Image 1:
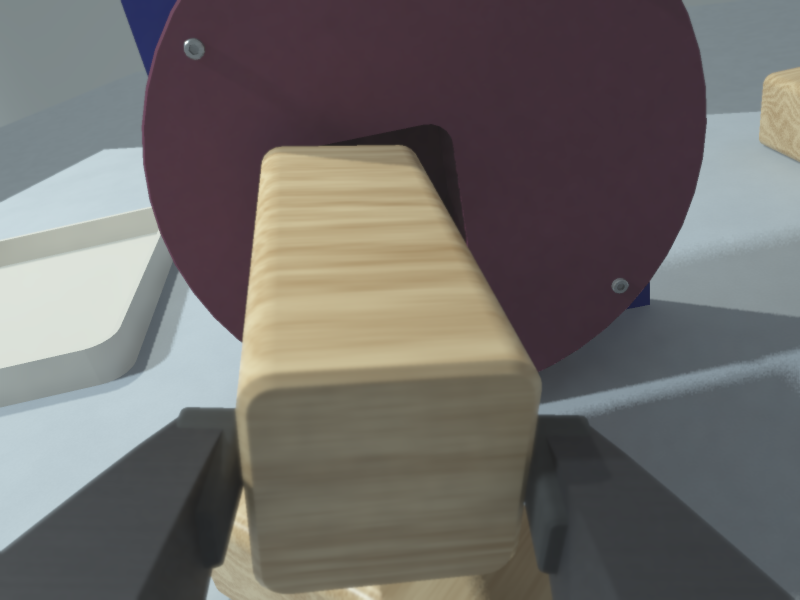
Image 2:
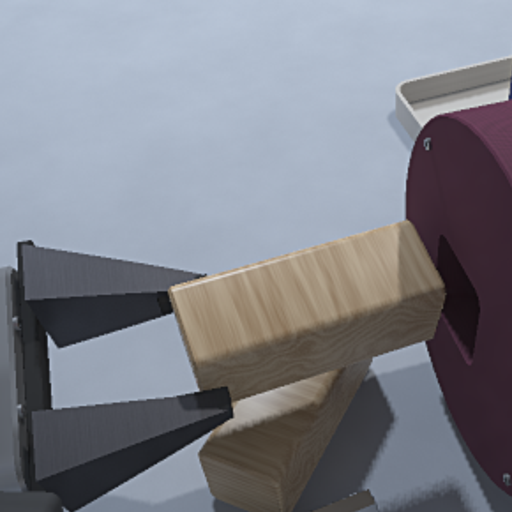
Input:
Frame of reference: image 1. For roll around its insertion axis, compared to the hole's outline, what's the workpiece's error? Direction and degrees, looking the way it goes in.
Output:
Clockwise 12°
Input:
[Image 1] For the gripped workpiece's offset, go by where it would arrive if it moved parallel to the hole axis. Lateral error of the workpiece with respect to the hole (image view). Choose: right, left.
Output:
Left
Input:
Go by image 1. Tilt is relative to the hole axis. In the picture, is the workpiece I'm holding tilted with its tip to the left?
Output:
Yes
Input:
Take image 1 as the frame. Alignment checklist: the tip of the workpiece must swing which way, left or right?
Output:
right
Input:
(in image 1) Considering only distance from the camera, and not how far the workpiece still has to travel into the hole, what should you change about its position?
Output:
Move it farther from the camera
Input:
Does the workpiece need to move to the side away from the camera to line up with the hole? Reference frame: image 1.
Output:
Yes
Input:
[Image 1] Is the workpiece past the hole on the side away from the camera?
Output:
No
